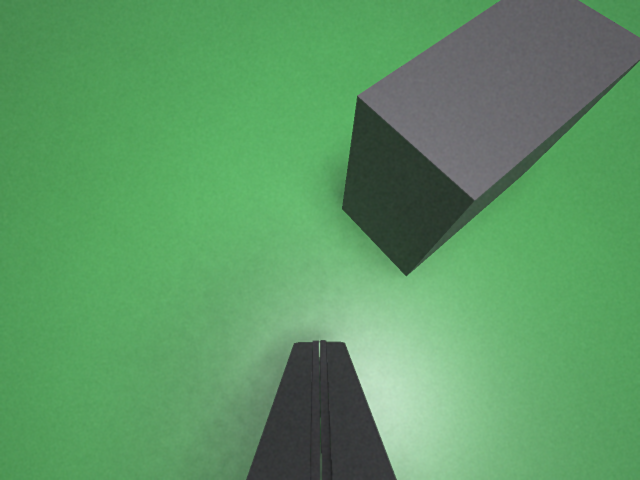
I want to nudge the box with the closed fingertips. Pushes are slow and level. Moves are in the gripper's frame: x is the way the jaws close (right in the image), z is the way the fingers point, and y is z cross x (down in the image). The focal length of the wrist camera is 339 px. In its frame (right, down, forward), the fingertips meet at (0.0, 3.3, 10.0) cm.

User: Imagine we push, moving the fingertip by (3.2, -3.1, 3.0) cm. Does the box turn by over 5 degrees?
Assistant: No.
